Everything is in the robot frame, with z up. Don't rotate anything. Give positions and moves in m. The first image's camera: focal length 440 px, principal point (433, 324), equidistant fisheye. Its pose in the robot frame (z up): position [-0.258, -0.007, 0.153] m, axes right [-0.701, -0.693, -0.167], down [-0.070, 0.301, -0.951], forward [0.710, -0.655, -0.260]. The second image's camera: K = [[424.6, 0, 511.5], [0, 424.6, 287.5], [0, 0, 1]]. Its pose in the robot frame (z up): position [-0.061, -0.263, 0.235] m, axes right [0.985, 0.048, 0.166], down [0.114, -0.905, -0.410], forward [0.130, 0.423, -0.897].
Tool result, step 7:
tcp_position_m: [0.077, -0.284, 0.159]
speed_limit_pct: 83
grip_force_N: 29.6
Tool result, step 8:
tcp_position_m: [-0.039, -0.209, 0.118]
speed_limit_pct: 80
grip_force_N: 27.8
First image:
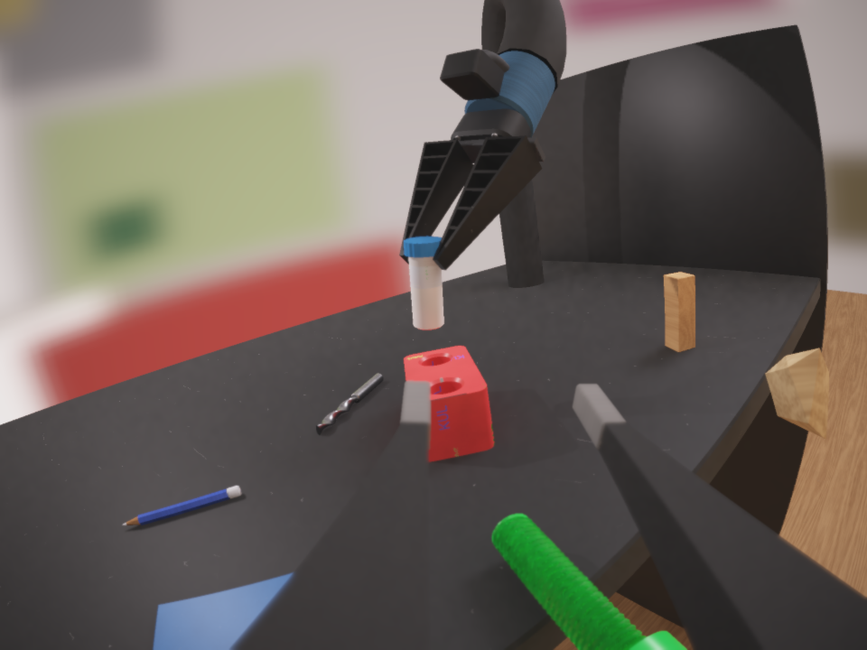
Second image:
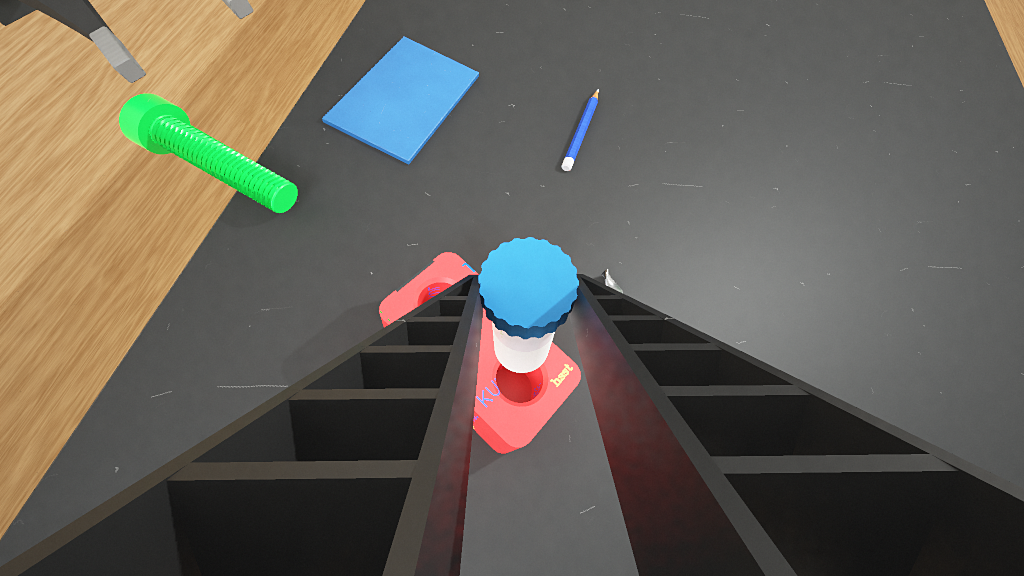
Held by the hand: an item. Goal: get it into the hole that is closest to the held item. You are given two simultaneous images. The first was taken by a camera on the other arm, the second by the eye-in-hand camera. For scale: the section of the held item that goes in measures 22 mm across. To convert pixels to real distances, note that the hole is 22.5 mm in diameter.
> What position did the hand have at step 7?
[0.077, -0.284, 0.159]
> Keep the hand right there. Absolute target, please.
[-0.039, -0.209, 0.118]
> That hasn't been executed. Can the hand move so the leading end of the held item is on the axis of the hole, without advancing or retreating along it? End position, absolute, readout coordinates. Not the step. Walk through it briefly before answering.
Now at [-0.039, -0.209, 0.118]
Move by [0.005, -0.006, 0.000]
x: -0.039 + 0.005 = -0.034
y: -0.209 - 0.006 = -0.215
z: 0.118 + 0.000 = 0.118
Final answer: [-0.034, -0.215, 0.118]
